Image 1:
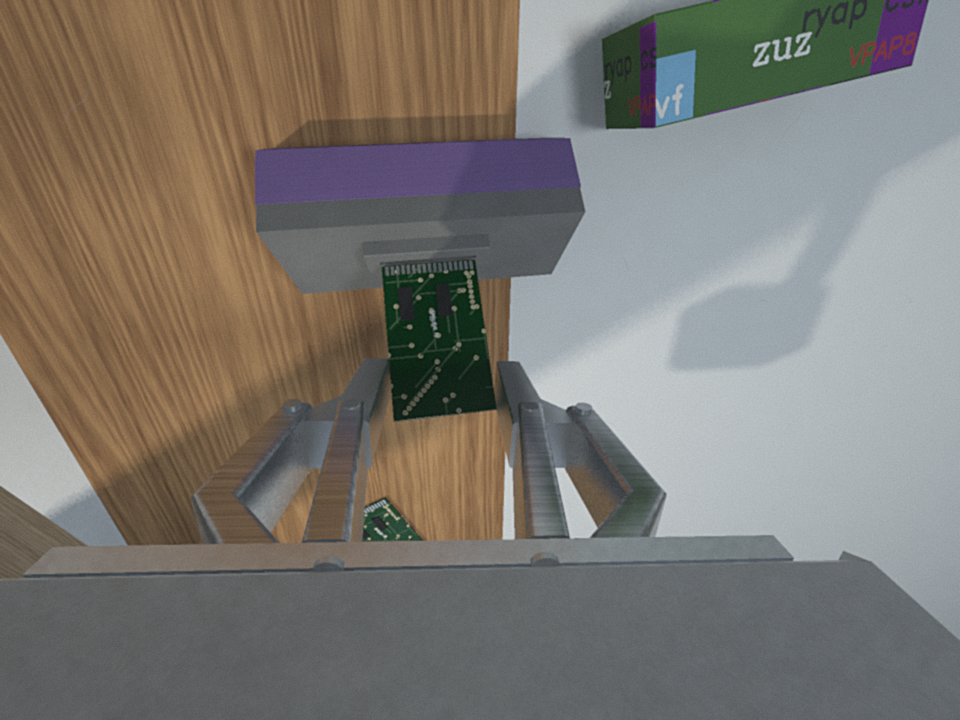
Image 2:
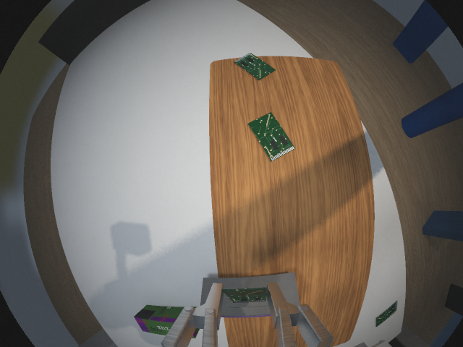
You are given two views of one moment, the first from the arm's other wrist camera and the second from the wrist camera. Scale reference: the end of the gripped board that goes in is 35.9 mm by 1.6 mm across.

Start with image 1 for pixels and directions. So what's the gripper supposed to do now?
It's lined up and straight, so guide it straight in.
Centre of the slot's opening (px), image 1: x=428, y=260
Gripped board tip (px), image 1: x=428, y=263
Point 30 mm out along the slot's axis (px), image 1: x=436, y=333
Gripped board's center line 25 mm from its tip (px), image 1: x=435, y=324
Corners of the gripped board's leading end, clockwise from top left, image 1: x=381, y=266, x=475, y=259, x=475, y=261, x=381, y=268
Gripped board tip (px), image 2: x=249, y=300
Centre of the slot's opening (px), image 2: x=249, y=301
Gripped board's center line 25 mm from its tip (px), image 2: x=247, y=297
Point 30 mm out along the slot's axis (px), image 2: x=247, y=296
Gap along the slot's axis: 1.3 mm
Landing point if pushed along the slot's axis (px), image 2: x=249, y=301
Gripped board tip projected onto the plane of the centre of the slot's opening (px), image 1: x=428, y=260
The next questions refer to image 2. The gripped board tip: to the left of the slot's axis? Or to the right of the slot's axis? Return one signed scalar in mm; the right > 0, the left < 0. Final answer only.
0.0
